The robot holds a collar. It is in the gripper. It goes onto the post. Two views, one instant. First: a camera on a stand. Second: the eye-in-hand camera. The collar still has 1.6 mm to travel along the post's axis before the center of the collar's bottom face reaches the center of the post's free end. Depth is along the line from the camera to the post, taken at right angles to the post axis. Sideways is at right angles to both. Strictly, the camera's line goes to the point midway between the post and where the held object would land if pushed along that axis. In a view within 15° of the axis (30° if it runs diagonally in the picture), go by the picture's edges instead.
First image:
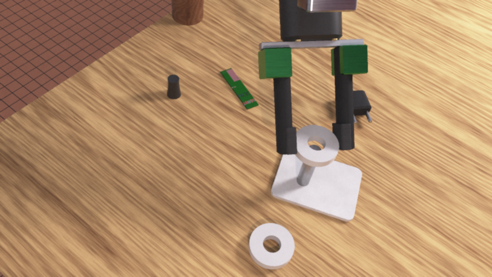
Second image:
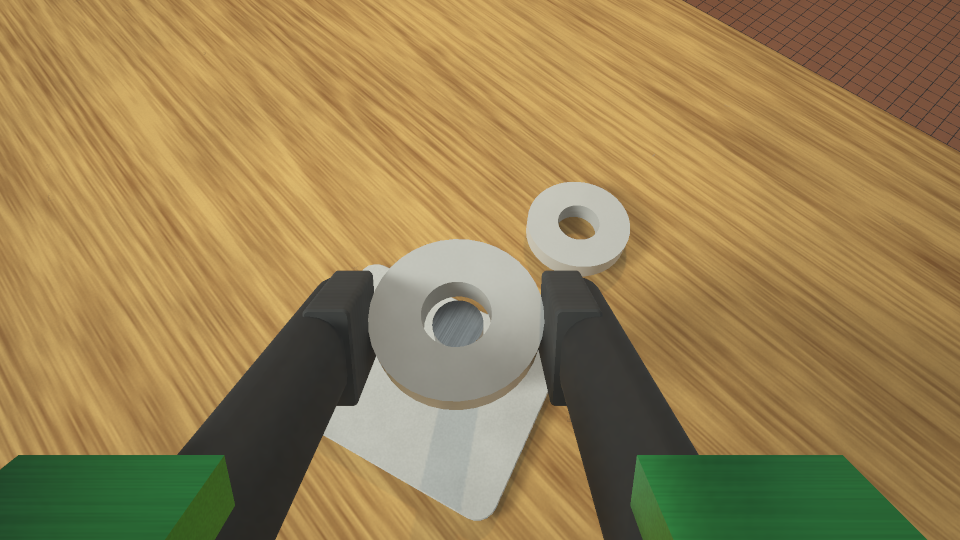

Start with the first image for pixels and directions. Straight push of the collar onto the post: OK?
Yes. It's lined up and straight, so guide it straight on.
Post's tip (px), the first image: (314,150)
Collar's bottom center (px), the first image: (314,148)
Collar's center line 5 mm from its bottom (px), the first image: (315,145)
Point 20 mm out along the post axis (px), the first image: (319,137)
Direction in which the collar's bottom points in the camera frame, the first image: [-0.10, 0.59, 0.80]
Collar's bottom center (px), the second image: (457,326)
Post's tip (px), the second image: (457,323)
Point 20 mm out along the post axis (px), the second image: (454,289)
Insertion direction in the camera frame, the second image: [0.00, 0.48, 0.88]
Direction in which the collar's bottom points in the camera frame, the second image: [0.00, 0.48, 0.88]
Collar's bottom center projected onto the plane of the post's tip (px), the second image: (457,329)
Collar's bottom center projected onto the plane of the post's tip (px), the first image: (314,149)
